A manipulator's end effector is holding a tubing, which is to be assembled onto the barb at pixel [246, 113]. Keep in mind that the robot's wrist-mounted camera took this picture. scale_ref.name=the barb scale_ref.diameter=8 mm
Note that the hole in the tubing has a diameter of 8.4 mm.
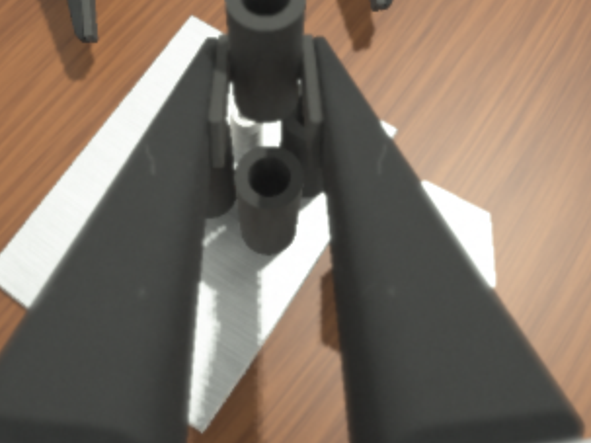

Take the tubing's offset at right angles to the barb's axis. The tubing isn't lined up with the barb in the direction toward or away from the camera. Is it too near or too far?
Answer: Too near
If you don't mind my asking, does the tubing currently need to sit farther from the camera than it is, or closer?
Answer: farther
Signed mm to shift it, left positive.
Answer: 4.3 mm
